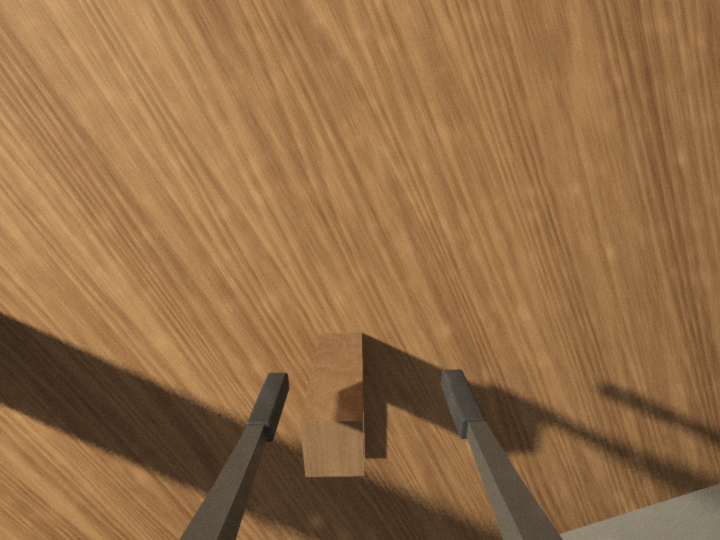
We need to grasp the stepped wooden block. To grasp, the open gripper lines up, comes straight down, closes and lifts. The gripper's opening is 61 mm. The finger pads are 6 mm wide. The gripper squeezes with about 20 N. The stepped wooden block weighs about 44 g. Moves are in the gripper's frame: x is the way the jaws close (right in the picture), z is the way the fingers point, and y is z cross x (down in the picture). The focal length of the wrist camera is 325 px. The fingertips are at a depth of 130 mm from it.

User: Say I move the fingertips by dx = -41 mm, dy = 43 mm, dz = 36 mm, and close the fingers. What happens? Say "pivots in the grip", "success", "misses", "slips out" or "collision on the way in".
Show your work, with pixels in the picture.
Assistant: Open fingertips: [235, 406] and [346, 404]
Their height above the table: 34 mm
Way in: a finger hits the stepped wooden block at [345, 474].
Answer: collision on the way in
